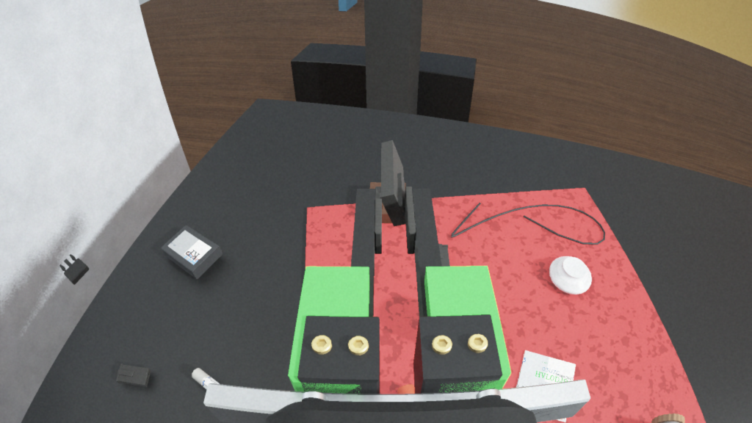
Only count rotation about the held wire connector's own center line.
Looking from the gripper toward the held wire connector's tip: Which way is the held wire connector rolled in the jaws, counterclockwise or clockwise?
Counterclockwise
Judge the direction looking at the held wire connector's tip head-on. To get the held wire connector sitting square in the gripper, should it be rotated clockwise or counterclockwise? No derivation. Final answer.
Counterclockwise
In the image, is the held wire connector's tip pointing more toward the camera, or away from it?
Away
